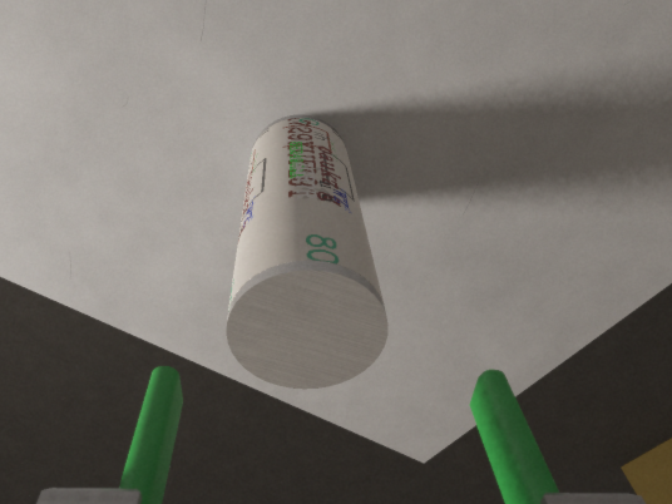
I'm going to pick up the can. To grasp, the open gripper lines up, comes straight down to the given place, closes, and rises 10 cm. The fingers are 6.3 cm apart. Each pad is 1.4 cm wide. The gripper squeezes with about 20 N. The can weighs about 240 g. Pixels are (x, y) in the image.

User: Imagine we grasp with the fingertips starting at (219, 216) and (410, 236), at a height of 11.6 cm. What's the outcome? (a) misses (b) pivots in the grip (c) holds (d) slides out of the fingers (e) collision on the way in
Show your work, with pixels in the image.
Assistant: Way in: clear.
The fingers overlap it by 1.8 cm from their tips.
They meet a corner or a slope.
That's too steep for friction to hold.
Answer: d
